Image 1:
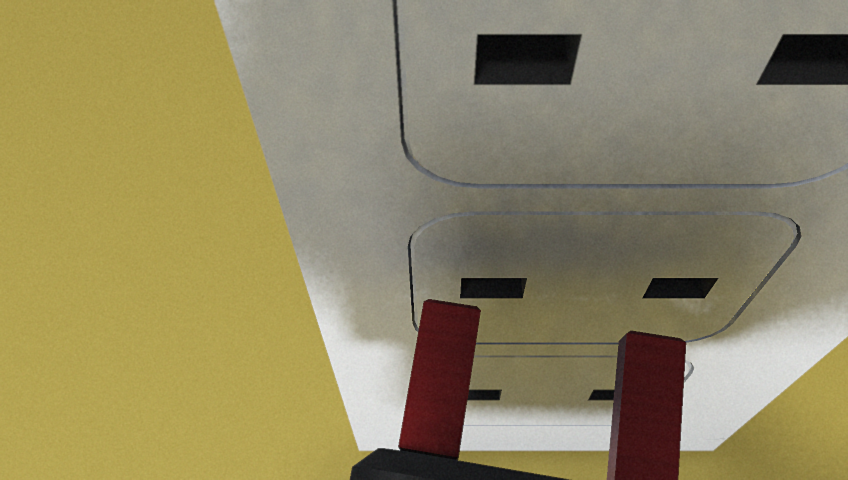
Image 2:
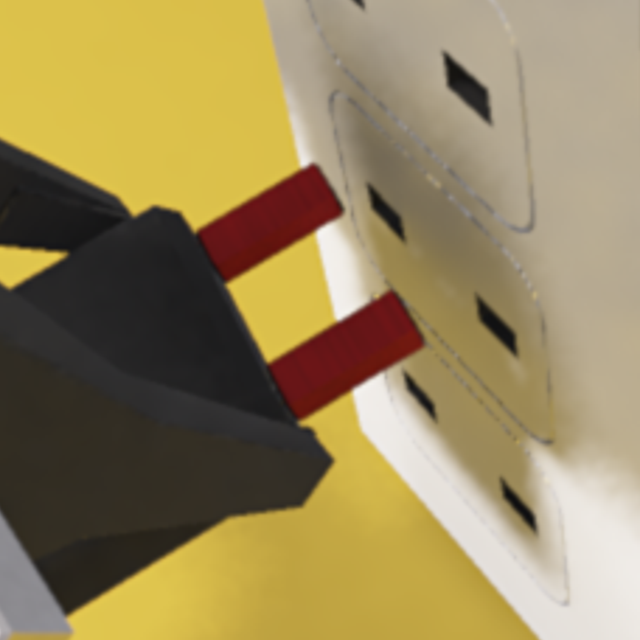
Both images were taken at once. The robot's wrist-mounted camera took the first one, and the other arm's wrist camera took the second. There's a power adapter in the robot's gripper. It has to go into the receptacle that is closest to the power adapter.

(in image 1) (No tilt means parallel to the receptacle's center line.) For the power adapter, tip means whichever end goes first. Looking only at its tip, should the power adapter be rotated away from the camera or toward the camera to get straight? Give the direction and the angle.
Away from the camera, 9°
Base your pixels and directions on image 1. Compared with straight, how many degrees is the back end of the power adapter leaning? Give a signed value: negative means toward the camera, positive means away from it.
+9°
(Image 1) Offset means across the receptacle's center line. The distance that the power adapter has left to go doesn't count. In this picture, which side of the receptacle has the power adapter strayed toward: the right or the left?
It has strayed toward the left.
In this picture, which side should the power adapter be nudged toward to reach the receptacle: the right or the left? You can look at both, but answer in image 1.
It should be nudged toward the right.
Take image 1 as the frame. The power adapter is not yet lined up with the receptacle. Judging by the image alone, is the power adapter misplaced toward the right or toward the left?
Toward the left
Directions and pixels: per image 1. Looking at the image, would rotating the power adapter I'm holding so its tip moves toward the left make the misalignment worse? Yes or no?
No
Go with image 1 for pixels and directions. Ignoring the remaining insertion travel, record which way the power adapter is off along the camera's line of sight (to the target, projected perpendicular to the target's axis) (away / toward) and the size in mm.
Toward, 4.2 mm
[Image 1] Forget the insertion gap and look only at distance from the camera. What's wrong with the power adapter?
Too close to the camera.
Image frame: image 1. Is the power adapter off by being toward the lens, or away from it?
Toward the lens, 4.2 mm.
